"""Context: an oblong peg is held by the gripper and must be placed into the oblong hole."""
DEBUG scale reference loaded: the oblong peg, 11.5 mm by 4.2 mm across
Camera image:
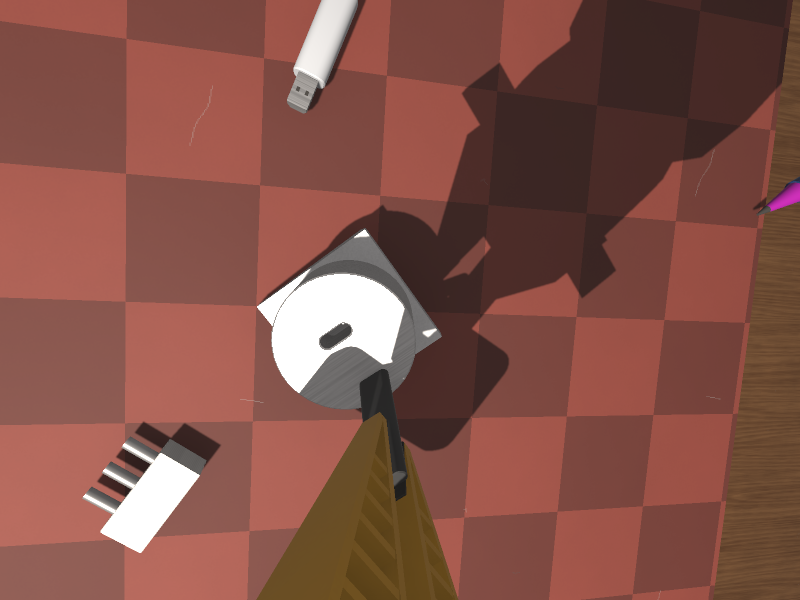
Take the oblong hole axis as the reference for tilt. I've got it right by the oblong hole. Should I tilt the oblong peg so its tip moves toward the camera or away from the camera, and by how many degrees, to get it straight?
Tip away from the camera, 11.2°

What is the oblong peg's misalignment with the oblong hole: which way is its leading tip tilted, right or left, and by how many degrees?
Left, 9.3 degrees

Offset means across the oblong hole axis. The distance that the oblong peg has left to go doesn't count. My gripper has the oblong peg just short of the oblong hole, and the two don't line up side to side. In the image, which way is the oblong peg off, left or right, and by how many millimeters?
Right, 16 mm

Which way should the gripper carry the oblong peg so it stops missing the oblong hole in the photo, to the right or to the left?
It should carry it to the left.

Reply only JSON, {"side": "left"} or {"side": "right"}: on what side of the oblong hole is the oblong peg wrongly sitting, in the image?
{"side": "right"}

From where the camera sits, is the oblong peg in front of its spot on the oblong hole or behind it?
behind
